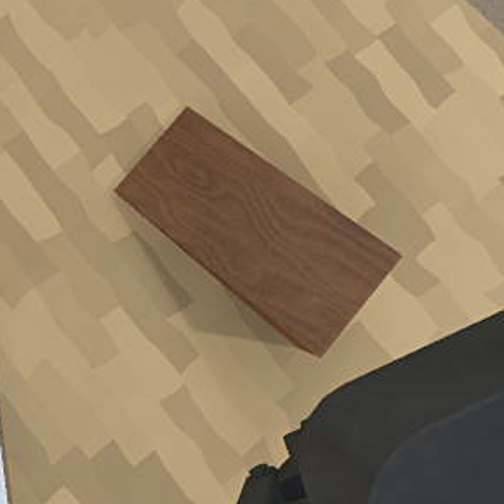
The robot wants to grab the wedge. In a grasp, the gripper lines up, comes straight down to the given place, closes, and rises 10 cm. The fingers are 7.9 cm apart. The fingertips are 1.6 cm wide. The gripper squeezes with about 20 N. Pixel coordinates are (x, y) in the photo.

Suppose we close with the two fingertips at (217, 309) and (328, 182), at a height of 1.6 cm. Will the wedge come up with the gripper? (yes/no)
yes
